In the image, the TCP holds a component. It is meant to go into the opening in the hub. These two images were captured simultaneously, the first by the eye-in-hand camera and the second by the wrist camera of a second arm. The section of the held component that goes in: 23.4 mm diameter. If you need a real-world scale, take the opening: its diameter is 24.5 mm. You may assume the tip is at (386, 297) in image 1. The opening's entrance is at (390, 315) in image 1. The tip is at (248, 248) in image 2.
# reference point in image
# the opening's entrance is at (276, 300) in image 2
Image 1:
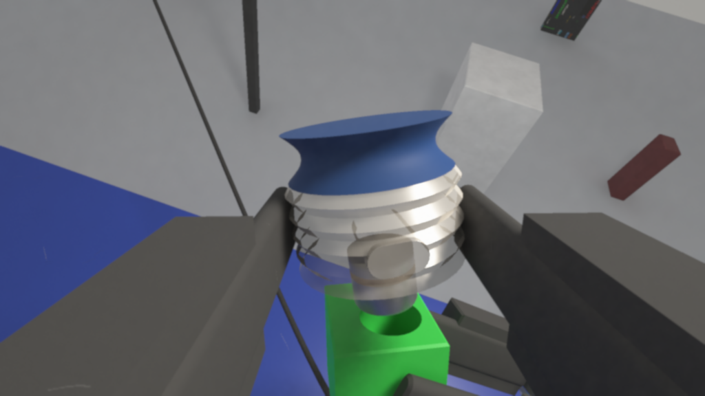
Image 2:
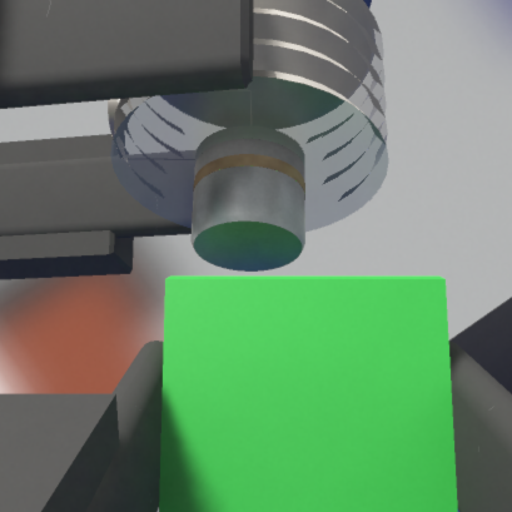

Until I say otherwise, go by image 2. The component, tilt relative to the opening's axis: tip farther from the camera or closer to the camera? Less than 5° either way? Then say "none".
closer

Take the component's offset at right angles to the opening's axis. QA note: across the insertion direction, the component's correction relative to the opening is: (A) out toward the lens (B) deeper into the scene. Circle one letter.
A

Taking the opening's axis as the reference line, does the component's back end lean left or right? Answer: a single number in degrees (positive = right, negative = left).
1

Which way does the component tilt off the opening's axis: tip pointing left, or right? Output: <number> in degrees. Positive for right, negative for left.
-1
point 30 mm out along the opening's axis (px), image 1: (391, 245)
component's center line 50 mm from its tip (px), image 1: (369, 165)
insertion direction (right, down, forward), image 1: [0.01, 0.96, 0.28]
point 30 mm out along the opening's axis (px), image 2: (276, 158)
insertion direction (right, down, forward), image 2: [0.00, 0.98, -0.18]
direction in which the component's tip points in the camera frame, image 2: [-0.02, 0.95, -0.30]
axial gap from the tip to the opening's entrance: 11.9 mm
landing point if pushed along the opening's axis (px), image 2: (247, 304)
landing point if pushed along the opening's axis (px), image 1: (385, 325)
